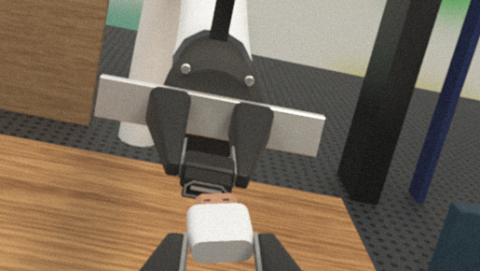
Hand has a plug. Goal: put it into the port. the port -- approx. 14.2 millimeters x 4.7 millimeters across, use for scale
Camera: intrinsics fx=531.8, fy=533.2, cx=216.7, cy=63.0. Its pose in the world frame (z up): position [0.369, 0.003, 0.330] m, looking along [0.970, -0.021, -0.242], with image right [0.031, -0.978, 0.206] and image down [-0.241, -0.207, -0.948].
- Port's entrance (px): [206, 191]
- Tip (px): [215, 199]

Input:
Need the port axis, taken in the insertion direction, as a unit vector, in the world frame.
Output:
[1.00, 0.00, -0.05]

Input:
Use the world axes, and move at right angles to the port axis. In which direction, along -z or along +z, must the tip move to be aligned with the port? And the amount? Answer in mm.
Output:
2 mm -z

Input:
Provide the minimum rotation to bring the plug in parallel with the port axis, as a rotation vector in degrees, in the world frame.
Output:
[0, 4, -6]
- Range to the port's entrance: 19.3 cm

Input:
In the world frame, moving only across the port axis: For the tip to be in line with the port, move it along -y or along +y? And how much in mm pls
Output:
3 mm +y

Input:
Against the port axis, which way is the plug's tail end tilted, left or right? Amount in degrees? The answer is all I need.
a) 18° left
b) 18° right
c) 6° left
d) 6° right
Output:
d

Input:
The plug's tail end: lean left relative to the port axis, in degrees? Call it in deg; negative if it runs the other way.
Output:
-6
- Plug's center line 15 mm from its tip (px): [218, 225]

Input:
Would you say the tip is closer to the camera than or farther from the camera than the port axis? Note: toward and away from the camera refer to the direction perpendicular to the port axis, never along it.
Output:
Closer

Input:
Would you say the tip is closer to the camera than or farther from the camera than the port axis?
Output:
Closer

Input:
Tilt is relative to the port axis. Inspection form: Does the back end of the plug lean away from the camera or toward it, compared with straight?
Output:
The back end leans 5° away from the camera.

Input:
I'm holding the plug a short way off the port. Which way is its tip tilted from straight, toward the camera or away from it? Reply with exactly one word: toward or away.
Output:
toward
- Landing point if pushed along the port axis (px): [216, 186]

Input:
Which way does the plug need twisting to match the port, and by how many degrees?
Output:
Clockwise, 11°

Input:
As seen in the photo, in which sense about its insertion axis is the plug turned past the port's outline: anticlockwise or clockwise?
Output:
anticlockwise

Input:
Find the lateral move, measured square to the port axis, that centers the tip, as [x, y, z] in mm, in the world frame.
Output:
[-0.1, 3.1, -2.4]

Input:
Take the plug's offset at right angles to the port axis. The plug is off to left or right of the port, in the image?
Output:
Right
